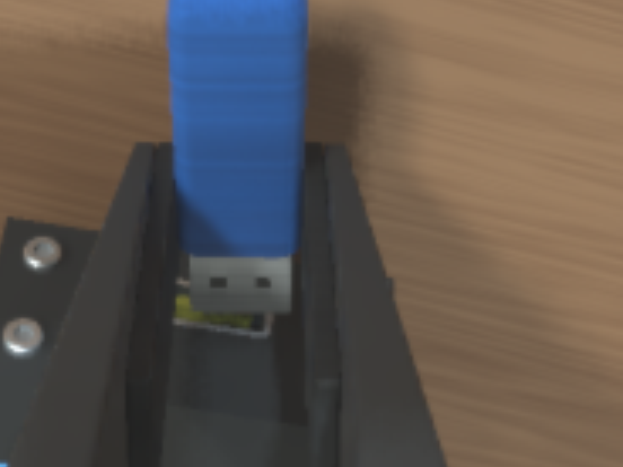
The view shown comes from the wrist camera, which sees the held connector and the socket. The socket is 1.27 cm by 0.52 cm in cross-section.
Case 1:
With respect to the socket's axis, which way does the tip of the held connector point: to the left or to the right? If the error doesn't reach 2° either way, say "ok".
right

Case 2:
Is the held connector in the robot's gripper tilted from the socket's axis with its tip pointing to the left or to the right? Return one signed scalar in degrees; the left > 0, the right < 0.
-9

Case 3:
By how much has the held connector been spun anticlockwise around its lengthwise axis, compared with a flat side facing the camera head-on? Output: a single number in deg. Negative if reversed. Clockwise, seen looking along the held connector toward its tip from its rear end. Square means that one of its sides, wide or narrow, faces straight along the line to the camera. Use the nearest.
-1

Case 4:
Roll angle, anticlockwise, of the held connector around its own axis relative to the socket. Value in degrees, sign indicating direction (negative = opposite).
+3

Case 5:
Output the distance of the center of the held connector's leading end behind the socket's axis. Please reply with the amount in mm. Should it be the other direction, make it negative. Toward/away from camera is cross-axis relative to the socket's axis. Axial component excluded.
-1

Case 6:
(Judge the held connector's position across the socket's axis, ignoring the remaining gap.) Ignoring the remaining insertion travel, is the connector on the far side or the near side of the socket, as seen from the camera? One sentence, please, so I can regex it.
It is on the near side.

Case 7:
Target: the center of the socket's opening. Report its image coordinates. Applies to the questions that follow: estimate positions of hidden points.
x=215, y=307

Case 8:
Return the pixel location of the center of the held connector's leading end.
x=241, y=298

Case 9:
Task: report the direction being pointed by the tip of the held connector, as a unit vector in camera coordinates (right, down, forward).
[0.01, 0.80, 0.59]

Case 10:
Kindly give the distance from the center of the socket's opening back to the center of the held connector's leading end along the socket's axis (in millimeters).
4 mm

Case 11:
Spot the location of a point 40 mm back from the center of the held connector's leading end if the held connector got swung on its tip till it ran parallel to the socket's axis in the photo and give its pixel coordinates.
x=302, y=56

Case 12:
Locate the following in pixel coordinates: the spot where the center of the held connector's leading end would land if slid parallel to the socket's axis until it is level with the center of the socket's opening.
x=235, y=319

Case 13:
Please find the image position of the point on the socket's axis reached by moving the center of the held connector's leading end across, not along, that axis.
x=220, y=286
